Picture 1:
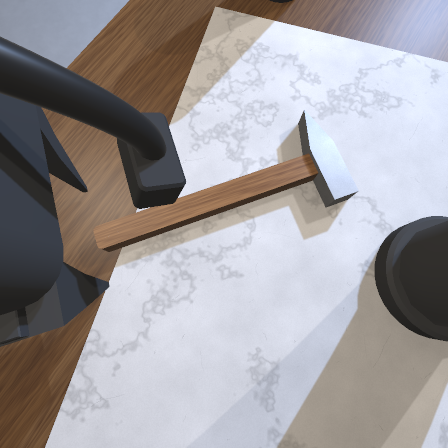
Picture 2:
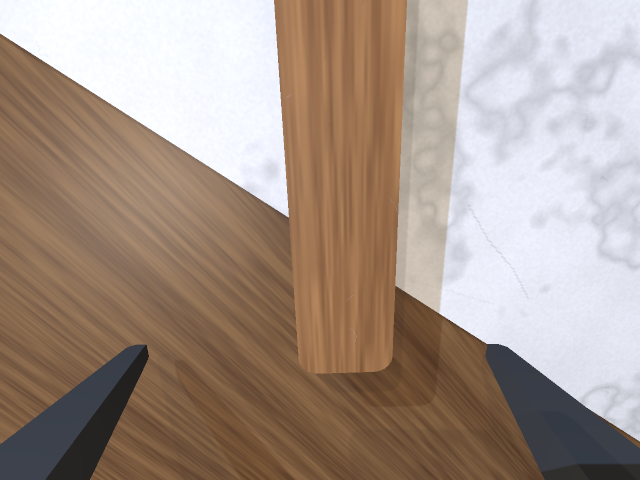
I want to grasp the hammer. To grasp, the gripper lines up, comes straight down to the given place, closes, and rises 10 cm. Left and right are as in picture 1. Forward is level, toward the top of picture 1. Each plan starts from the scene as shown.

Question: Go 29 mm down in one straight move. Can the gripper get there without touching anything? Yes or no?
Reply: No

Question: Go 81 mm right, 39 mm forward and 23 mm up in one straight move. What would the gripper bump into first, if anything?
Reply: Nothing

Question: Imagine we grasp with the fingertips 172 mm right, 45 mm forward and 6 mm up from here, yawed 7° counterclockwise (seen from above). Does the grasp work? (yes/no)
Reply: yes

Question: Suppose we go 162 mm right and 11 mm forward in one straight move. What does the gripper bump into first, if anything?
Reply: The hammer

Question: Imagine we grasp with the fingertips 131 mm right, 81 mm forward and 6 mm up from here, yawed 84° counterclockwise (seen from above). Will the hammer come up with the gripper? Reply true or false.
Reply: false

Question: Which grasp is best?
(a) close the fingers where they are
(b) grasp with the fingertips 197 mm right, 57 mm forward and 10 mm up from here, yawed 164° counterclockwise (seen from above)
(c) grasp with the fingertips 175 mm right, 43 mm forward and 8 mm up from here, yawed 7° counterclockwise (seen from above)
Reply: (c)

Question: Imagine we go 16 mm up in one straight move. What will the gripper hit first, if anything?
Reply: Nothing
